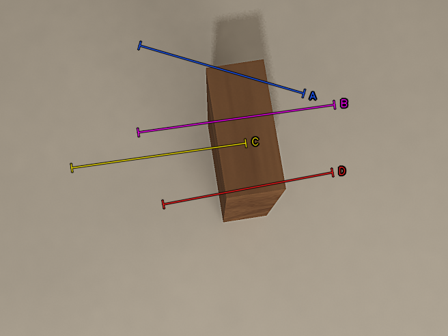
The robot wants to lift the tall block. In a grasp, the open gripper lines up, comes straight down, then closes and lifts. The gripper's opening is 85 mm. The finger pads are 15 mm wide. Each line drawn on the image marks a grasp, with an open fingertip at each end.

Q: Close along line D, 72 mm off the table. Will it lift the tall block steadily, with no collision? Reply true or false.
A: true
